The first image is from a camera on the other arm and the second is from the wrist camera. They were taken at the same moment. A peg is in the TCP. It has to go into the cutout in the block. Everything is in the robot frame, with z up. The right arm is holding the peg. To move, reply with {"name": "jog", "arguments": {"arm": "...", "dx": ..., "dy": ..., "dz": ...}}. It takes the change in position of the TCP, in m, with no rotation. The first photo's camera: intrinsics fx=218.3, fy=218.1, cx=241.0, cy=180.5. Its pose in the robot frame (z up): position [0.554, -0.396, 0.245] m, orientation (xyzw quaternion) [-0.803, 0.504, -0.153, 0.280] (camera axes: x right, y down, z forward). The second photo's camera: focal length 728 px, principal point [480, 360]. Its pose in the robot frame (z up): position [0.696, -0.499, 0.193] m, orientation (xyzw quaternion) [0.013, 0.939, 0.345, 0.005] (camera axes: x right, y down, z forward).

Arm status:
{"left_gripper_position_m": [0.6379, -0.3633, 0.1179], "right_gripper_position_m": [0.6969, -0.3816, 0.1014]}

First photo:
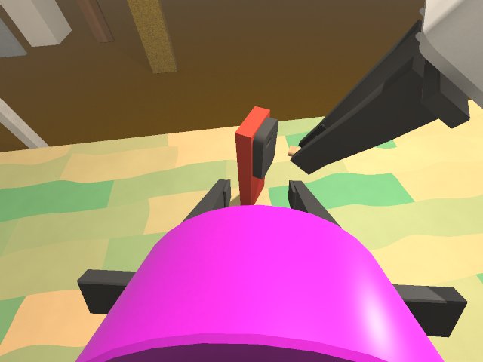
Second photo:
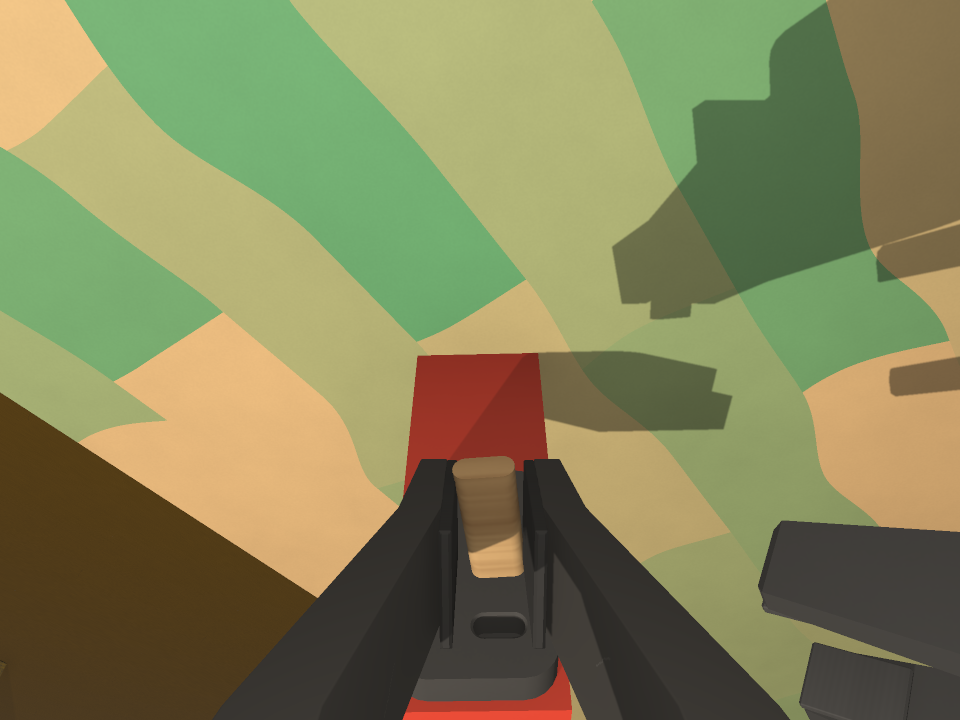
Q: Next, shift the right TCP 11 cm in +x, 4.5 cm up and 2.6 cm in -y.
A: {"name": "jog", "arguments": {"arm": "right", "dx": 0.1100, "dy": -0.0260, "dz": 0.0450}}
